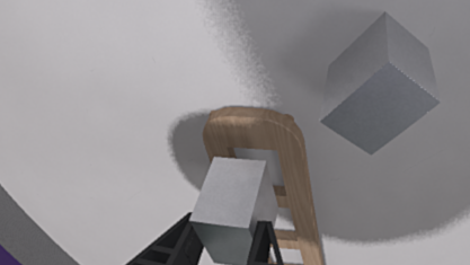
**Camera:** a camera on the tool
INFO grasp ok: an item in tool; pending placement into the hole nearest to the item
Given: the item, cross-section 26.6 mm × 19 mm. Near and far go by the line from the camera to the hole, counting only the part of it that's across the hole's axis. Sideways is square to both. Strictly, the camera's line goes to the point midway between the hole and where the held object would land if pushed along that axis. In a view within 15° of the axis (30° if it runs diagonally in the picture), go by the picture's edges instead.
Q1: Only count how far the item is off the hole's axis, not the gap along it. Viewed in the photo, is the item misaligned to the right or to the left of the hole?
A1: Left
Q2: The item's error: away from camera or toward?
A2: Toward the camera.
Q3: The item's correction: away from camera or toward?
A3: Away from the camera.
